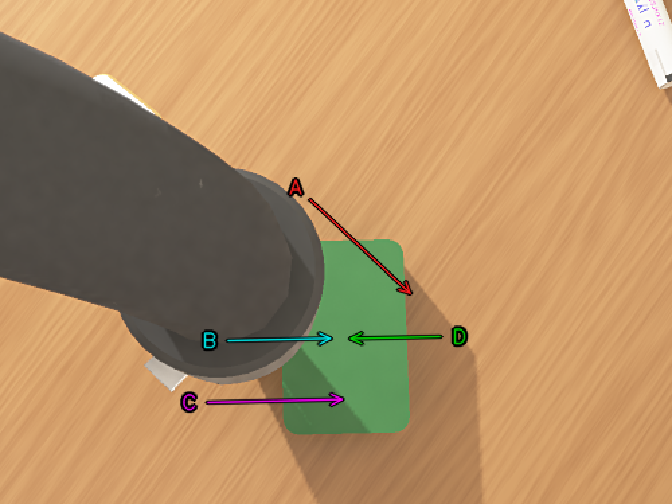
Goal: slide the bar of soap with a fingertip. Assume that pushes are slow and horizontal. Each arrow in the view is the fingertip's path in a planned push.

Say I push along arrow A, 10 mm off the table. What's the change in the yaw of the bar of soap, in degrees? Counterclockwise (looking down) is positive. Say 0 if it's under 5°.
-32
